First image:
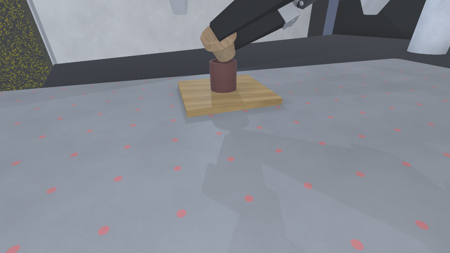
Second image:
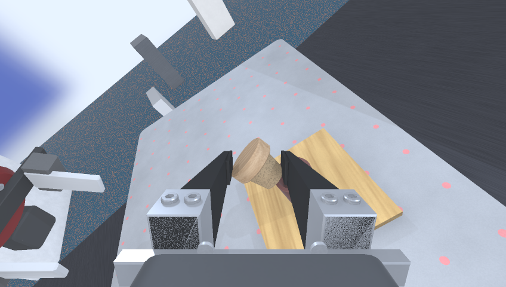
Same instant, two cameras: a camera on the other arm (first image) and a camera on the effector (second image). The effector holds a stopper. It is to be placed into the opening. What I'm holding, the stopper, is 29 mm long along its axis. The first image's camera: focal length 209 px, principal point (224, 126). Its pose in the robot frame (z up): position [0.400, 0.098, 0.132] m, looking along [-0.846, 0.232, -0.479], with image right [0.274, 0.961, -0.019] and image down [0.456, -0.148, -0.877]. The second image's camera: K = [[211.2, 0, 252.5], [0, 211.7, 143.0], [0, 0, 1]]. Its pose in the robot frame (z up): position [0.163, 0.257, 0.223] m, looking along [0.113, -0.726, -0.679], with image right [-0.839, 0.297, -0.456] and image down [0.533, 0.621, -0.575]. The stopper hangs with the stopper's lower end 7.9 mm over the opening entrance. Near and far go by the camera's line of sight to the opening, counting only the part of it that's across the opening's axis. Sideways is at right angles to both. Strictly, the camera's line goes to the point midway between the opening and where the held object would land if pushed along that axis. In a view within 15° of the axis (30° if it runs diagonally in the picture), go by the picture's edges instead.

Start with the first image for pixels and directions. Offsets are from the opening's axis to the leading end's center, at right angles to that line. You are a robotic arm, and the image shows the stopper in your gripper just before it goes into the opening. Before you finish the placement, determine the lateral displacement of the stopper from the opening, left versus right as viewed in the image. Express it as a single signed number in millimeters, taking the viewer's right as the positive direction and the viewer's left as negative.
+3.8 mm
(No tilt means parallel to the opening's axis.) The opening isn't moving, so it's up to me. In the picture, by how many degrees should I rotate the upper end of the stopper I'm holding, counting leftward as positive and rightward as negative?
-18.4°
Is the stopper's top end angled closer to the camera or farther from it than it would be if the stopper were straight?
It's angled closer to the camera.
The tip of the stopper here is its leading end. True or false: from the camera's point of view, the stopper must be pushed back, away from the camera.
True
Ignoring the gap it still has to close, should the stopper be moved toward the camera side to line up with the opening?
No
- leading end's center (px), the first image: (226, 55)
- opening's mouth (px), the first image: (222, 60)
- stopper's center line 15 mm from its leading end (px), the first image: (221, 43)
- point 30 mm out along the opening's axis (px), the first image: (222, 31)
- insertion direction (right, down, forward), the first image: [0.02, 0.88, 0.48]
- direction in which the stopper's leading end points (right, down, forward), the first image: [0.33, 0.54, 0.78]
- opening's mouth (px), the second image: (292, 173)
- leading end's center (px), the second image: (274, 177)
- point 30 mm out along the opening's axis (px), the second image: (277, 152)
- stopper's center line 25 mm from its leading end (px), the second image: (248, 158)
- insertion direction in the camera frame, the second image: [0.46, 0.58, 0.68]
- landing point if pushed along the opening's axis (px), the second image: (278, 182)
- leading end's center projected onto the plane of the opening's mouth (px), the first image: (226, 63)
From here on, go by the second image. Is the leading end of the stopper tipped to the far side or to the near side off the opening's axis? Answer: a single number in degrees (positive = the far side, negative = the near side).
-28.1
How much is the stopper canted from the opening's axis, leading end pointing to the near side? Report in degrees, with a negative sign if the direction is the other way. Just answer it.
28.1
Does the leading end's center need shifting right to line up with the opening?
yes
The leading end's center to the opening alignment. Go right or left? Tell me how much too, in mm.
right, 12.7 mm
